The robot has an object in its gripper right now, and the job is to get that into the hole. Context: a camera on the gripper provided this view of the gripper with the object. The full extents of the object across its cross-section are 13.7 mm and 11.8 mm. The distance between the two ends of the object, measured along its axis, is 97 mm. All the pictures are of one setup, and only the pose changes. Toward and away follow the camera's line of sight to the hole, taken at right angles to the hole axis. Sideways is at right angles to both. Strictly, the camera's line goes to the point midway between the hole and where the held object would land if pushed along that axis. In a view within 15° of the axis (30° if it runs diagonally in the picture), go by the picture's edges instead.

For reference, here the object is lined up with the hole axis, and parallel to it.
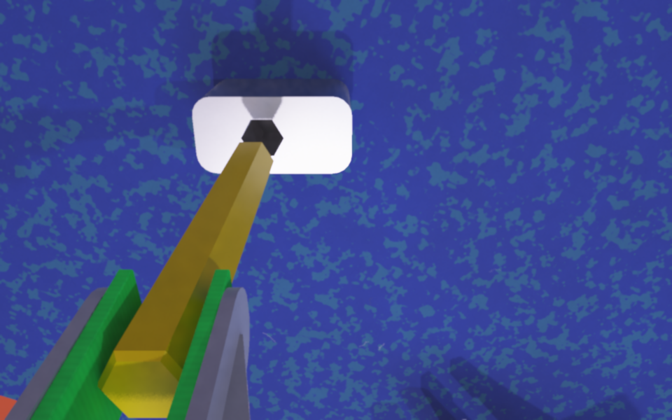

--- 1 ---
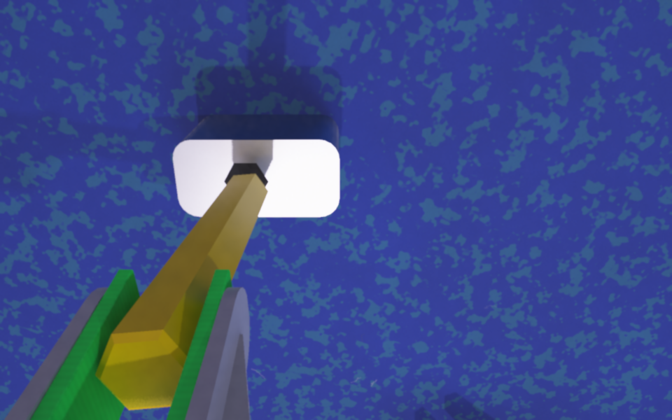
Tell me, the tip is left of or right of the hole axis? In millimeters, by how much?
Right, 1.7 mm
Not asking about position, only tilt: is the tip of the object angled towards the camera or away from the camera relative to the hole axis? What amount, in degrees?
Away, 7°
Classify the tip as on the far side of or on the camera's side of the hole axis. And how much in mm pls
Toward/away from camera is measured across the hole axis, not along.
Camera's side, 1.7 mm

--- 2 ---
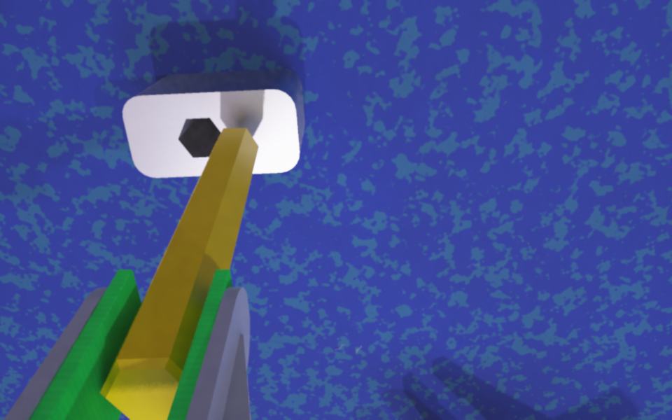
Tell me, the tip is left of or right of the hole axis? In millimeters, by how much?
Right, 13.4 mm
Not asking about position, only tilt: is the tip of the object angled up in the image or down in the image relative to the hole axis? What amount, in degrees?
Up, 2°
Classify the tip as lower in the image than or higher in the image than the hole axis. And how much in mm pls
Higher, 0.8 mm

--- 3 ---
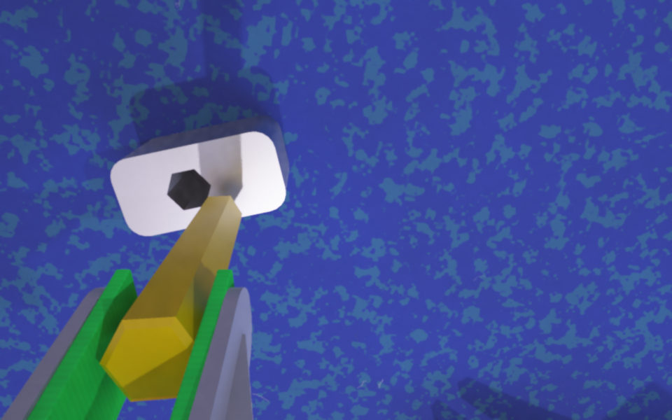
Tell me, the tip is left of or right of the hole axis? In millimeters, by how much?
Right, 11.9 mm
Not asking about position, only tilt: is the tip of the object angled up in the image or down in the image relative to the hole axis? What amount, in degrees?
Down, 8°
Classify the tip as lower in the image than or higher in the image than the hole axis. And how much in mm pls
Lower, 5.0 mm

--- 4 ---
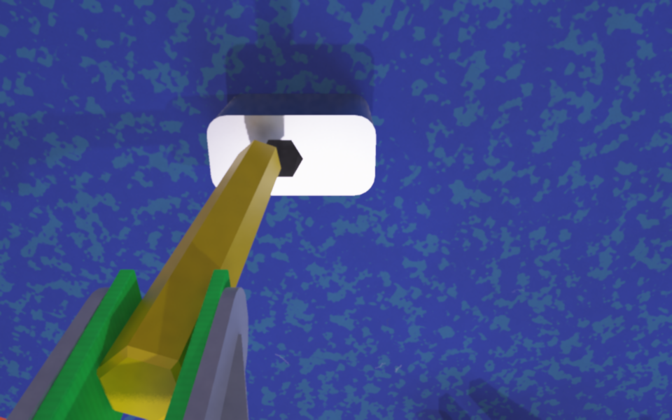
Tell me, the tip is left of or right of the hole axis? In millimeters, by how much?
Left, 6.0 mm
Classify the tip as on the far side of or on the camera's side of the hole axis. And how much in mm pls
Camera's side, 1.4 mm

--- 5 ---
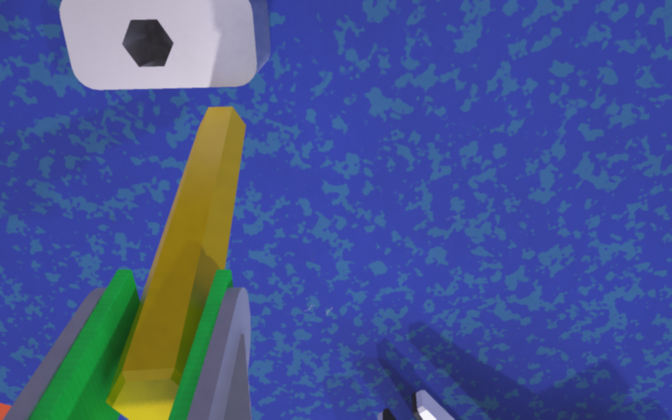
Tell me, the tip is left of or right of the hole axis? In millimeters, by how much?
Right, 21.2 mm
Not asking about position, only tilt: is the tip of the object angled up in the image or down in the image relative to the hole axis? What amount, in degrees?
Up, 8°
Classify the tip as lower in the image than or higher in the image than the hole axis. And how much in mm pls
Lower, 22.4 mm

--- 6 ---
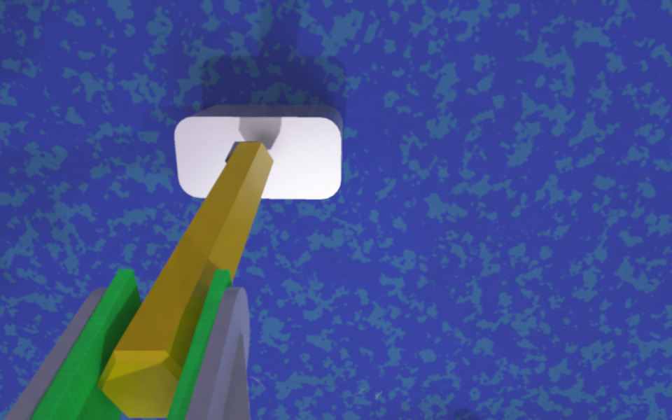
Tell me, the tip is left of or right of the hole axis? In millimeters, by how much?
Right, 4.2 mm
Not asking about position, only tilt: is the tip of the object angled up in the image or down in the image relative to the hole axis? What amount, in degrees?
Up, 6°
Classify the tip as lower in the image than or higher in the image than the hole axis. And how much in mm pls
Higher, 3.2 mm

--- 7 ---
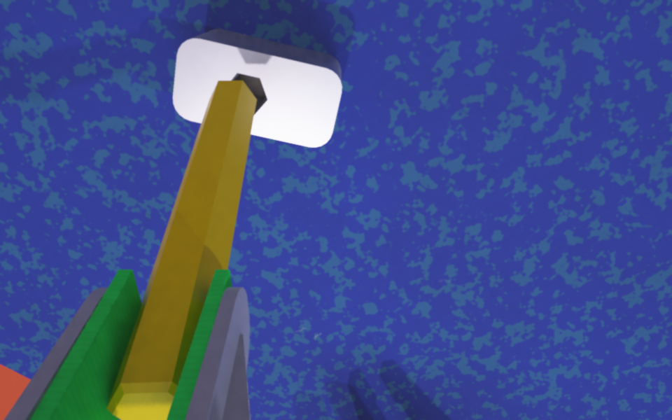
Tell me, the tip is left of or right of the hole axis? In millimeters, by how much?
Right, 0.8 mm
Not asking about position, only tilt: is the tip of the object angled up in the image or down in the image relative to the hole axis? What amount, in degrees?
Up, 14°
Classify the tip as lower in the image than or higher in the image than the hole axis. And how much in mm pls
Higher, 4.1 mm
